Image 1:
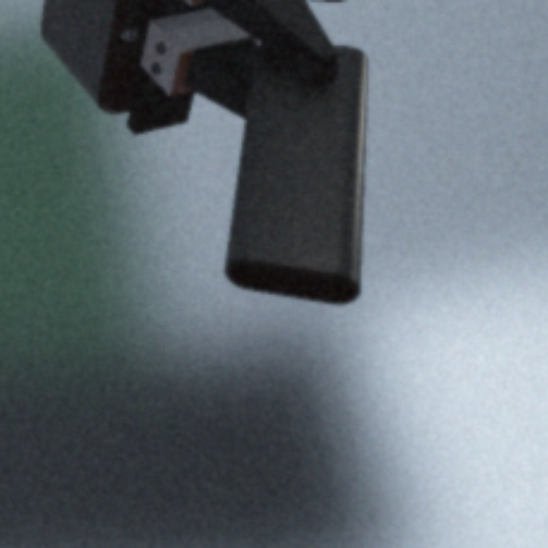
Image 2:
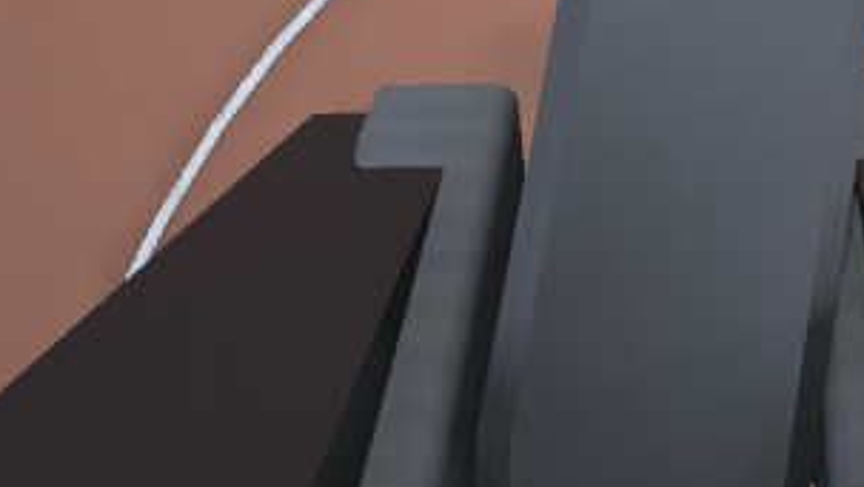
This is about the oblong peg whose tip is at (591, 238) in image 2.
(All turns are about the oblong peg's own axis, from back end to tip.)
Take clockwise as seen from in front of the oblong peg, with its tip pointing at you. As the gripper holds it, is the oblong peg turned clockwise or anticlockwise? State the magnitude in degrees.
Anticlockwise, 10 deg
